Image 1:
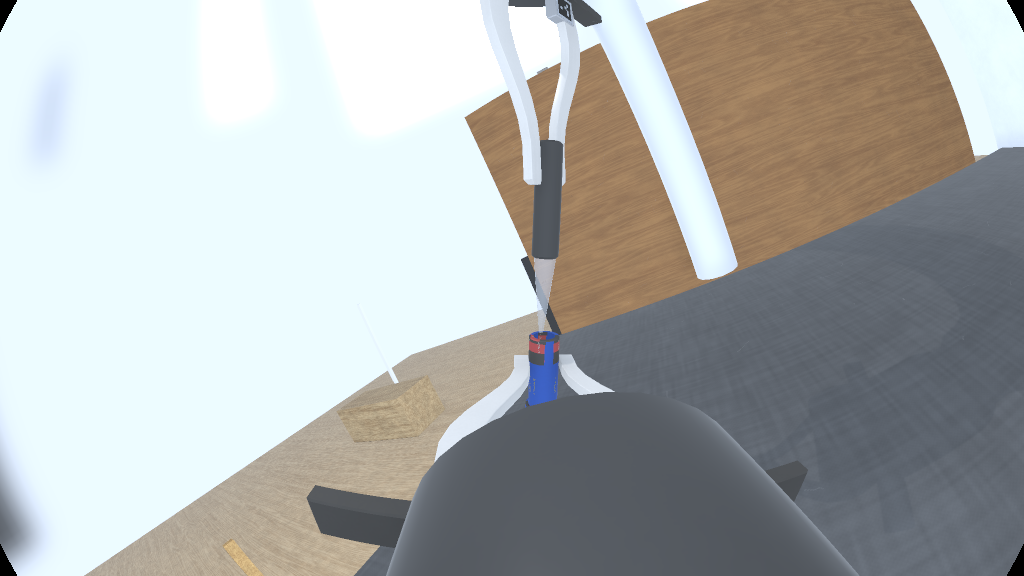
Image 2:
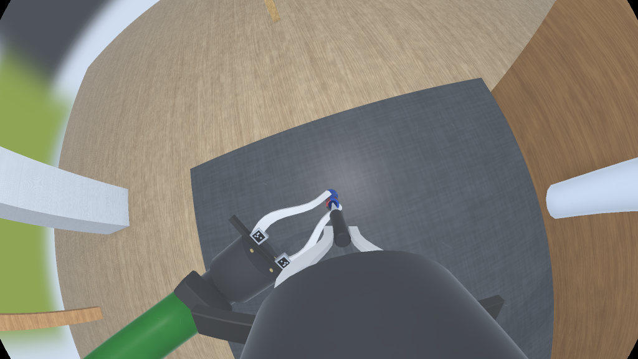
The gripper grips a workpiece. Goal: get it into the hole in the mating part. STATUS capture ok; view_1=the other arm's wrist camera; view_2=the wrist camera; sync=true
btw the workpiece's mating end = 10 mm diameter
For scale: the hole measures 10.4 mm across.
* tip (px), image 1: (540, 332)
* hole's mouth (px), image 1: (544, 335)
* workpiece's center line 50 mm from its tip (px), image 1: (546, 225)
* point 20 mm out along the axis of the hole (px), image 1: (545, 294)
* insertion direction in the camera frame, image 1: [0.01, 0.98, 0.22]
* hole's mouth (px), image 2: (332, 204)
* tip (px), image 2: (332, 203)
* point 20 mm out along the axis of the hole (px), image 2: (333, 210)
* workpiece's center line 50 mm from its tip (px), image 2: (337, 220)
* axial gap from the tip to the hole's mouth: 1.4 mm
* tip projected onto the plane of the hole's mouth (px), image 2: (332, 203)
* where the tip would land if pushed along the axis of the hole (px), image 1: (540, 334)

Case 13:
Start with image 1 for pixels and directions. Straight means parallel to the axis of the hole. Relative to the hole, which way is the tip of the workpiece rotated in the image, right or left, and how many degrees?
Left, 2 degrees

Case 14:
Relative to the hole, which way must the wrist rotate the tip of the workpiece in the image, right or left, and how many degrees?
Right, 2 degrees

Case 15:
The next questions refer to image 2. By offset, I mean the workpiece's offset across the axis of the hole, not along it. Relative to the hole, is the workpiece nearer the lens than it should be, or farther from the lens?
Nearer

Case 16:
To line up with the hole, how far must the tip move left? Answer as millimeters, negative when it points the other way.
0.5
